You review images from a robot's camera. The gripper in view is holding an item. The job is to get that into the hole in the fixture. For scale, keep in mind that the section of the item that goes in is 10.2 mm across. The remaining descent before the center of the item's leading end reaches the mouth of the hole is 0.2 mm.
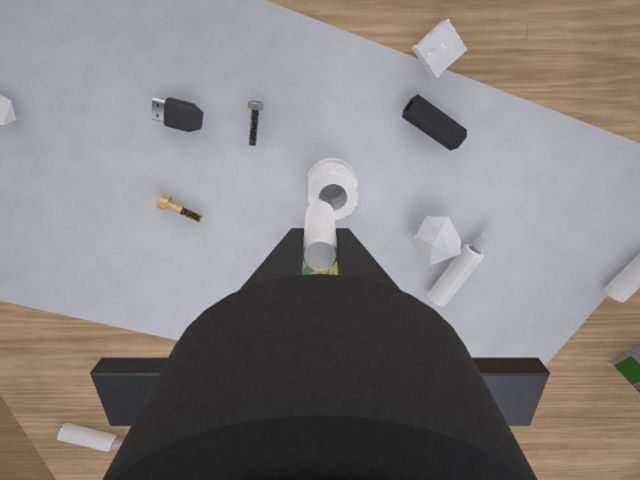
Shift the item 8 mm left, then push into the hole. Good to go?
No. That move goes the wrong way. Tilt the item's back end 3° away from the camera, pivoting on its tip. Move the item 8 mm right. Then guide it straight in.
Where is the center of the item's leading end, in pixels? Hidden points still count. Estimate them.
(319, 200)
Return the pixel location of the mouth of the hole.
(333, 197)
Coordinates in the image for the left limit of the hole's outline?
(318, 198)
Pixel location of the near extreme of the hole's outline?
(332, 184)
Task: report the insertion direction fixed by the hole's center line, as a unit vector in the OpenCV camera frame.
[0.00, -0.47, 0.88]
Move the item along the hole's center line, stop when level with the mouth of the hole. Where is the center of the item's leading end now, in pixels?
(319, 200)
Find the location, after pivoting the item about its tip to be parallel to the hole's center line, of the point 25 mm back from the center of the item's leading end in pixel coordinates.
(320, 216)
